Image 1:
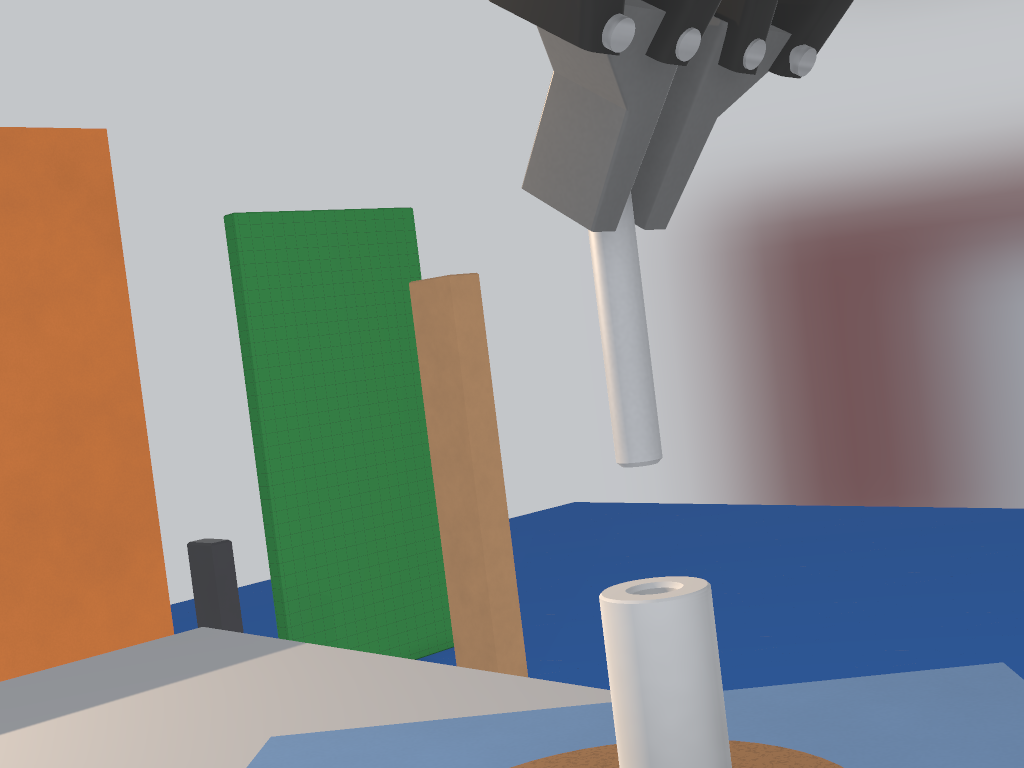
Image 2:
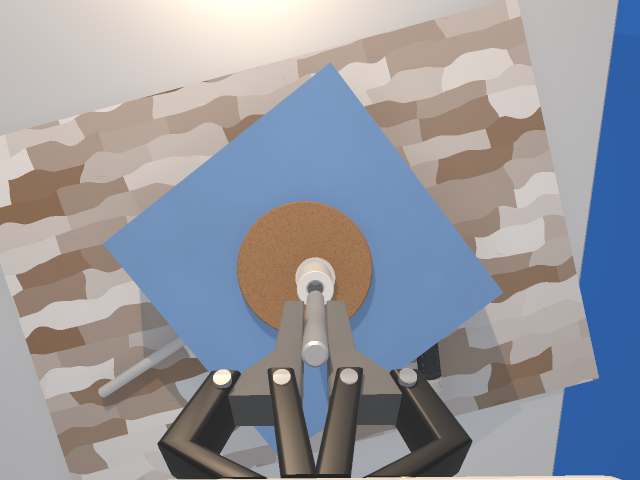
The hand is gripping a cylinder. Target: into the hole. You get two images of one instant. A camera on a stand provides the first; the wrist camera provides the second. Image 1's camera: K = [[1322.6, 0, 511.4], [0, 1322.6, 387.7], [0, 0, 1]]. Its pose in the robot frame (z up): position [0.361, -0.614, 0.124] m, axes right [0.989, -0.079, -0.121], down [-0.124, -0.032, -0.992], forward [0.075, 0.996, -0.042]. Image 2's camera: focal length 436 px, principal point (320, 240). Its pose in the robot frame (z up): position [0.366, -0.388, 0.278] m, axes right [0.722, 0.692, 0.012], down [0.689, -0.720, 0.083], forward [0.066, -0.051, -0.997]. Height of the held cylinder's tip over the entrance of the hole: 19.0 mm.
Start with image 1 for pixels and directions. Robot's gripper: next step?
It's lined up and straight, so guide it straight in.
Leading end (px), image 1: (639, 464)
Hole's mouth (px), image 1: (654, 588)
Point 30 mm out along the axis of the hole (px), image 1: (631, 392)
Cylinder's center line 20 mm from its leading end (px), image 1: (624, 333)
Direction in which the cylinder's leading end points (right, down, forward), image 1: [0.12, 0.99, 0.04]
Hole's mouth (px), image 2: (315, 289)
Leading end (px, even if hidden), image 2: (315, 298)
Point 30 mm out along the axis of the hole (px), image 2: (315, 304)
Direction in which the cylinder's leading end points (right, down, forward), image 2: [-0.01, -0.08, 1.00]
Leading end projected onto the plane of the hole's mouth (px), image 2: (315, 289)
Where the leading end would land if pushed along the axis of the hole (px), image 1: (654, 588)
